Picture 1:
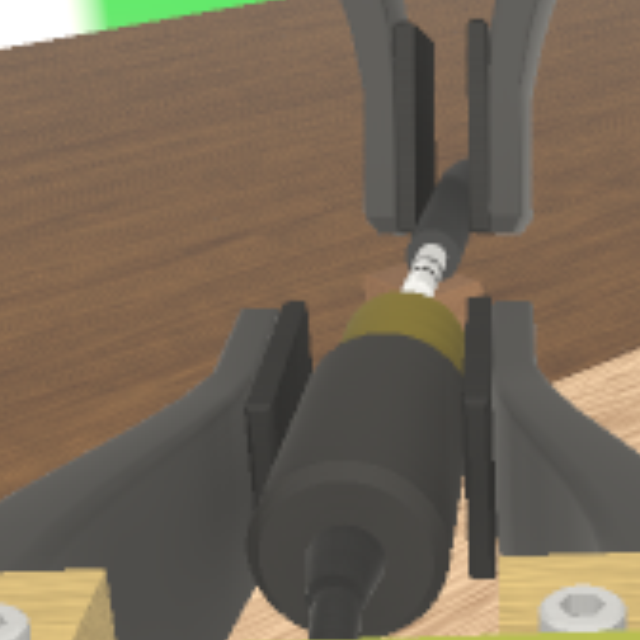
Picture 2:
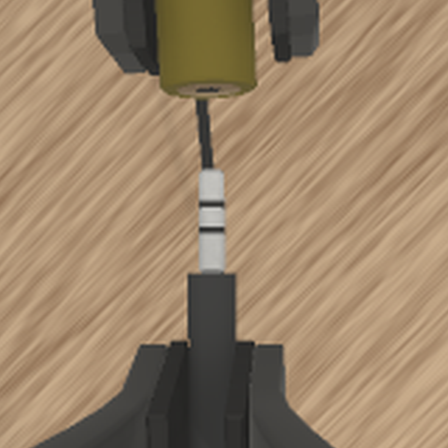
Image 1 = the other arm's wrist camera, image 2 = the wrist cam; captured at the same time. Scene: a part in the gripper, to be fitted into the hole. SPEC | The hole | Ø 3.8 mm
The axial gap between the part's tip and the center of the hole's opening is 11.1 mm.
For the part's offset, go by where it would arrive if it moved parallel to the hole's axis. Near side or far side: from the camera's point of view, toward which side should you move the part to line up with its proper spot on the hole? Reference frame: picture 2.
Far side

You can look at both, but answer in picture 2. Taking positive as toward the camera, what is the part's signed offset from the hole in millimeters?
+1.8 mm

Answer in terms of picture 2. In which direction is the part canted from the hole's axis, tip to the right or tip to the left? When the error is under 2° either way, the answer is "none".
right

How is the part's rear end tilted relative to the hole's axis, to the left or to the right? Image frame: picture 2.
left
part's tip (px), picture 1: x=415, y=296
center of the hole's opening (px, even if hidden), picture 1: x=405, y=348
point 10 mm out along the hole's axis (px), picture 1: x=415, y=315
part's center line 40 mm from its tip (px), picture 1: x=458, y=195
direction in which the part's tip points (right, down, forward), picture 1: [-0.08, 0.36, -0.93]
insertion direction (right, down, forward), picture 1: [-0.03, 0.36, -0.93]
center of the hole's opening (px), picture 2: x=209, y=89
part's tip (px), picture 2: x=211, y=170
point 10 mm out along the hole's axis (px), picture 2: x=212, y=163
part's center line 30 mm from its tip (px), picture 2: x=212, y=390
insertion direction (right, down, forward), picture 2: [-0.05, -1.00, -0.06]
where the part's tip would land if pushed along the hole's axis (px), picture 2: x=207, y=87
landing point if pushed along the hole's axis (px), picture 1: x=405, y=332
